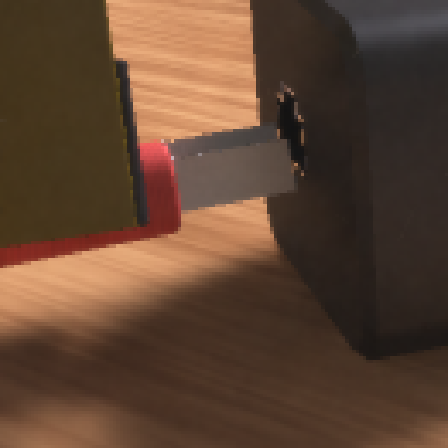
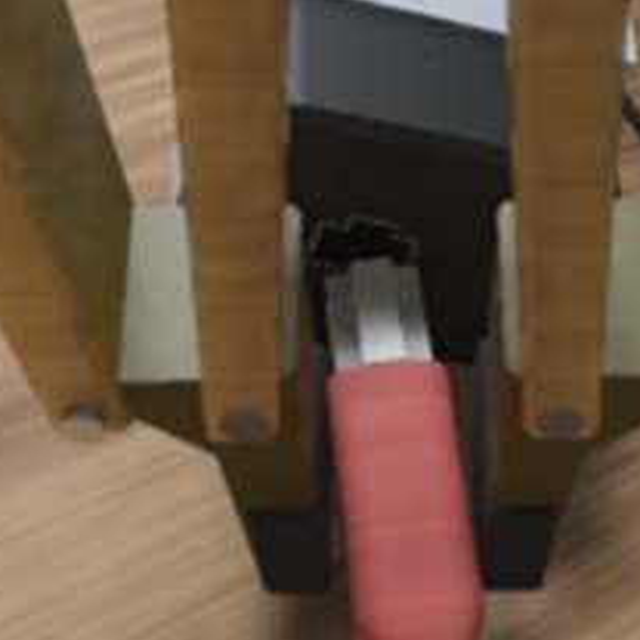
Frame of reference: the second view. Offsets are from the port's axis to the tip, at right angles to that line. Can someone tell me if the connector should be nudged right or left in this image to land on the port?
It should be nudged left.

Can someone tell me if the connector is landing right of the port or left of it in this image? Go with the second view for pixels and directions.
It's landing right of it.

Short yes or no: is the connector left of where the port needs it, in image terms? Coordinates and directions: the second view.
No

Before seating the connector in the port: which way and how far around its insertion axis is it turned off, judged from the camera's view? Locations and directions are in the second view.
counterclockwise 19°

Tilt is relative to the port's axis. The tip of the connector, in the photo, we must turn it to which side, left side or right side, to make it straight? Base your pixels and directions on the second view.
right

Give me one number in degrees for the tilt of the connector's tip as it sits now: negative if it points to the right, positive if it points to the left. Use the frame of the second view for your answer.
+5°

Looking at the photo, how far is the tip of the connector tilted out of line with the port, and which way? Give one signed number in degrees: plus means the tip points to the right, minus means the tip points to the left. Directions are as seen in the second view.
-5°

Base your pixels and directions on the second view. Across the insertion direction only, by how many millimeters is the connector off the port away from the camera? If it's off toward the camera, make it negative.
+3.7 mm

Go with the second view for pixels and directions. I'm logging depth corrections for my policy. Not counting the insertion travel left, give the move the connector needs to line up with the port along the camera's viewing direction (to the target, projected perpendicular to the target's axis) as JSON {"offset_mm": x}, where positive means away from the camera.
{"offset_mm": -3.7}

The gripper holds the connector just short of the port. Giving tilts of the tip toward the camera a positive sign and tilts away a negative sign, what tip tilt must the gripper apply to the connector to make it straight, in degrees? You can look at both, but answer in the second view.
-2°

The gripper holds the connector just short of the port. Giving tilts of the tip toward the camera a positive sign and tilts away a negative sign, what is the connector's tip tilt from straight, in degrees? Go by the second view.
+2°
